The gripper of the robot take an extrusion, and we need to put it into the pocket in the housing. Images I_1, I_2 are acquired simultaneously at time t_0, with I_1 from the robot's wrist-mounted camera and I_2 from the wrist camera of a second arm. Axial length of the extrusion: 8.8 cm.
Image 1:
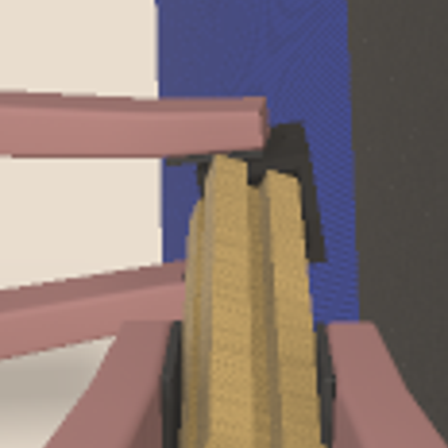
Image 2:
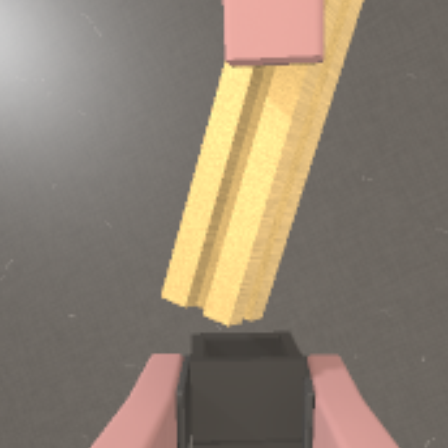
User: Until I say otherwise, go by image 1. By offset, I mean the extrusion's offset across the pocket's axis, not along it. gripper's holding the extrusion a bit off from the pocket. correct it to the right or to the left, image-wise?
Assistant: to the right

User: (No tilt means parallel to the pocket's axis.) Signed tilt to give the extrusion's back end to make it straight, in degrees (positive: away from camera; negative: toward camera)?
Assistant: -17°

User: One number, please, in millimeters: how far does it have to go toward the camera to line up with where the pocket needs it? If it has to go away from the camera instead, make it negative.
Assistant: -7.6 mm

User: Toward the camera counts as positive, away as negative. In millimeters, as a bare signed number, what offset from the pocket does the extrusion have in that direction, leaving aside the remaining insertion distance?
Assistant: 7.6

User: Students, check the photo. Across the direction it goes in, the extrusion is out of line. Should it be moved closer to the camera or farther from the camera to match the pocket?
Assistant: Farther

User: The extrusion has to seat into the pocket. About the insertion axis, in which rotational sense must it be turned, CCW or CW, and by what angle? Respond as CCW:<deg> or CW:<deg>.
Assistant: CCW:30

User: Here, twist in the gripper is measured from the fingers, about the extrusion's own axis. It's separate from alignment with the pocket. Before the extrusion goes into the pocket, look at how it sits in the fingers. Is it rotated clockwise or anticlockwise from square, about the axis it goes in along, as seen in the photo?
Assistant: It's rotated clockwise from square.
